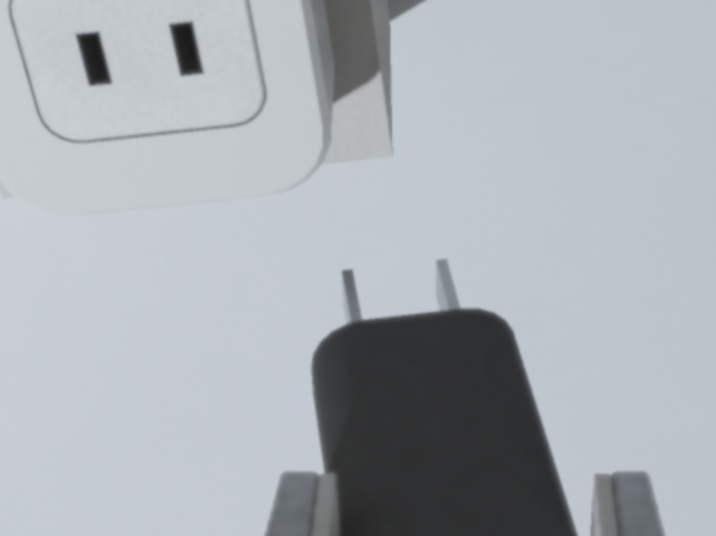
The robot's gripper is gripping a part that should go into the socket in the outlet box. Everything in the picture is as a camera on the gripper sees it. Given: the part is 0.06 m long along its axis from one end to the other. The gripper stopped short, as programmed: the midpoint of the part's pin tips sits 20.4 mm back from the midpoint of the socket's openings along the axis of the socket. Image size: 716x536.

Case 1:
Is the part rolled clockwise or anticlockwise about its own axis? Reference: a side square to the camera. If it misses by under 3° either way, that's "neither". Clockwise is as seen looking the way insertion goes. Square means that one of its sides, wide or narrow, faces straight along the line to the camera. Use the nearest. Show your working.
Across its tip, its midline runs from (341, 286) to (446, 274)
Square to the camera, that would run from (342, 292) to (445, 268)
So it's rolled about 9° clockwise
So: Clockwise

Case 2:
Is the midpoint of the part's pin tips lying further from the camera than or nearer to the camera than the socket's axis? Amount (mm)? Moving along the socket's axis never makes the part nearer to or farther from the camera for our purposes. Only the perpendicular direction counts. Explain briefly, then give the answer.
Tip at (394, 280), socket at (140, 54)
Gap along the axis ≈ 20.4 mm
Pushed straight in, it lands at (393, 199)
Its miss has a component of 112.7 px further from the camera
Scale that way ≈ 6.12 px/mm
Offset = 112.7 / 6.12 = 18.4 mm
So: 18.4 mm further

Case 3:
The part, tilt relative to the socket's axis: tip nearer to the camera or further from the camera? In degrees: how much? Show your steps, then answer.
Tip at (394, 280)
30 mm back along its center line: (430, 440)
If it were straight, that would be at (397, 429)
The difference has a component of 9.1 px further from the camera
At about 6.49 px/mm, that's 9.1 / 6.49 = 1.4 mm
Its back end leans asin(1.4 / 30) = 3° that way, so its tip points nearer to the camera
So: 3° nearer

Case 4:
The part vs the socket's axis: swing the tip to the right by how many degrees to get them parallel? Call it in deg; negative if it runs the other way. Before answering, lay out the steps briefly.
Tip at (394, 280)
30 mm back along its center line: (430, 440)
If it were straight, that would be at (397, 429)
The difference has a component of 35.8 px to the right
At about 8.4 px/mm, that's 35.8 / 8.4 = 4.3 mm
Its back end leans asin(4.3 / 30) = 8° that way, so its tip points to the left
So: 8

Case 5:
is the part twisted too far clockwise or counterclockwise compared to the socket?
clockwise

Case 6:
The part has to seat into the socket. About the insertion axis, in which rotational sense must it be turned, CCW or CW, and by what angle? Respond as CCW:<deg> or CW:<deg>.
CCW:5

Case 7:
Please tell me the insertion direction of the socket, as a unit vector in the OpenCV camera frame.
[-0.05, -0.54, 0.84]

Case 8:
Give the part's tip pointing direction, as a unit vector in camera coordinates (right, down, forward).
[-0.18, -0.59, 0.79]

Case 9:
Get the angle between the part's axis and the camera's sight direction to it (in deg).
40

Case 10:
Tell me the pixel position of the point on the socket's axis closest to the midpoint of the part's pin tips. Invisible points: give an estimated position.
(118, 128)

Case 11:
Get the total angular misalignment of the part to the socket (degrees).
9
